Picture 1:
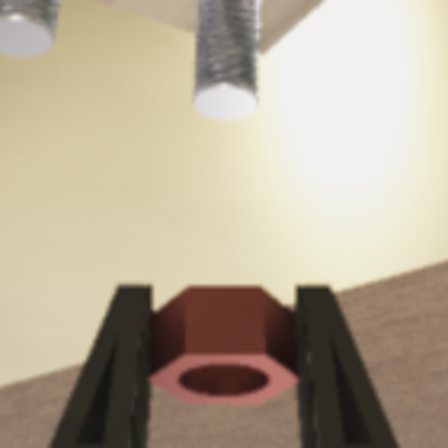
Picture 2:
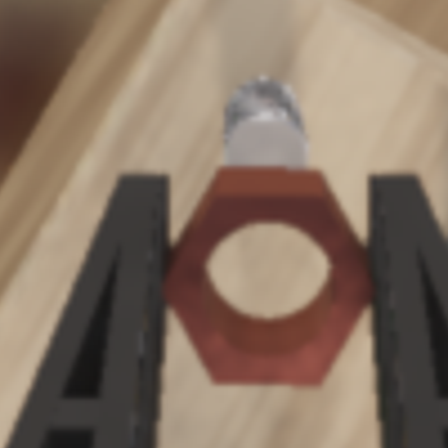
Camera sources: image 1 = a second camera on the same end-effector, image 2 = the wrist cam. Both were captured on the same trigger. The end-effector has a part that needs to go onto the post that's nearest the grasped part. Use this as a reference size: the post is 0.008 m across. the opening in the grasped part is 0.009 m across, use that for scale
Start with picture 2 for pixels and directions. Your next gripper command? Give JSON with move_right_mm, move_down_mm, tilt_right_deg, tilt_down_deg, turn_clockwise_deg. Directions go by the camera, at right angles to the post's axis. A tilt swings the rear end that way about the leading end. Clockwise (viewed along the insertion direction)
{"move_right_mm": 0.5, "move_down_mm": -0.9, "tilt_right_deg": 1, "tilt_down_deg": -3, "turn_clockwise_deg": 0}
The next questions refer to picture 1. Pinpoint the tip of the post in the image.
(225, 104)
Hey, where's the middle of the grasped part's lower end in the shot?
(224, 311)
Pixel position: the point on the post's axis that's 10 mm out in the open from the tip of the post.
(223, 184)
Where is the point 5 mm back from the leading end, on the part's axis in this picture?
(224, 361)
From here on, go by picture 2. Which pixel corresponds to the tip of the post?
(266, 159)
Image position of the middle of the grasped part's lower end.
(268, 254)
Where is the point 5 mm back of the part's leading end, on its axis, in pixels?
(268, 280)
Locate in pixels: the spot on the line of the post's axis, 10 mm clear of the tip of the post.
(269, 189)
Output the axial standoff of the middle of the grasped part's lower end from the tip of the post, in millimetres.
24.2 mm
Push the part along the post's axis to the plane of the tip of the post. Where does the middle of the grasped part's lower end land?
(261, 169)
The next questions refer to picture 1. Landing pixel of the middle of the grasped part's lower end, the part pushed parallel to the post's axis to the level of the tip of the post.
(229, 100)
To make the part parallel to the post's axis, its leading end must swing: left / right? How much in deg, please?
Right, 1 deg
